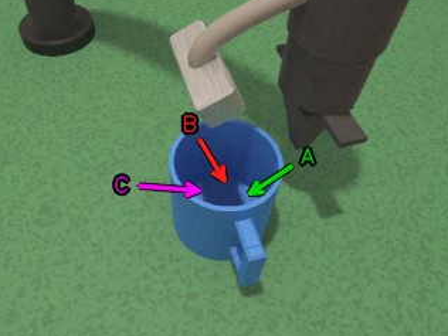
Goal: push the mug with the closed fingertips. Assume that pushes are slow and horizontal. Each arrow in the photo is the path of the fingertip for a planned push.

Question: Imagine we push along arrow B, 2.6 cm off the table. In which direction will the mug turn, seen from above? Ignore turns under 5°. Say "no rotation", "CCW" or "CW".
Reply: CW
